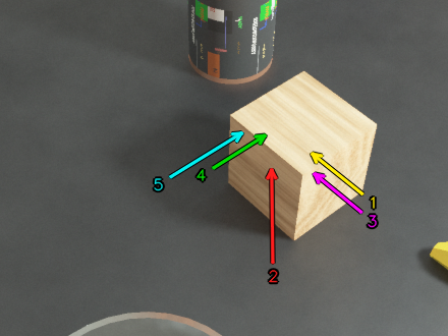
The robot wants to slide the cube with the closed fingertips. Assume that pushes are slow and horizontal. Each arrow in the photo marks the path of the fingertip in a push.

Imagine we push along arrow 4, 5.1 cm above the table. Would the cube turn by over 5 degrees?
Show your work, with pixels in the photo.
The push goes from (213, 167) to (264, 135).
In the photo, it goes mostly right.
The center of mass is at (299, 154). Projected to the push's height, it's at (301, 134).
The push's line passes above the center of mass.
Pushing right, above the center of mass, turns it clockwise.
Answer: Yes
